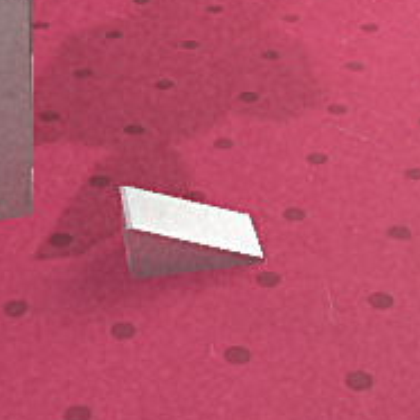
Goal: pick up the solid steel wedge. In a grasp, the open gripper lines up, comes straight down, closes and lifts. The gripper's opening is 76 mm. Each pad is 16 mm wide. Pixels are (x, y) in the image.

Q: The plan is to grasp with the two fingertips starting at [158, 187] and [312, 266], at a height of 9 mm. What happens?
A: It slips out of the fingers as they lift.
